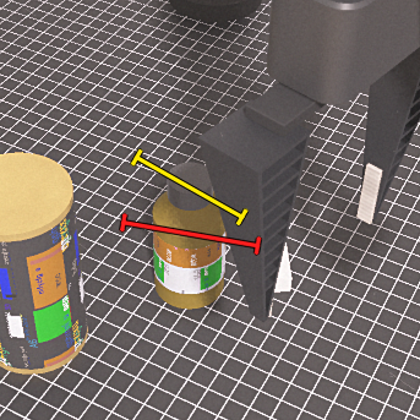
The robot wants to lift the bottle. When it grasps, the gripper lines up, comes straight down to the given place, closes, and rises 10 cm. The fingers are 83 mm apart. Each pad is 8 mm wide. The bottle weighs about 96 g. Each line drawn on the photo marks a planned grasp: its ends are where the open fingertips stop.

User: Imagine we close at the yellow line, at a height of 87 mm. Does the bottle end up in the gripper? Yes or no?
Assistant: Yes
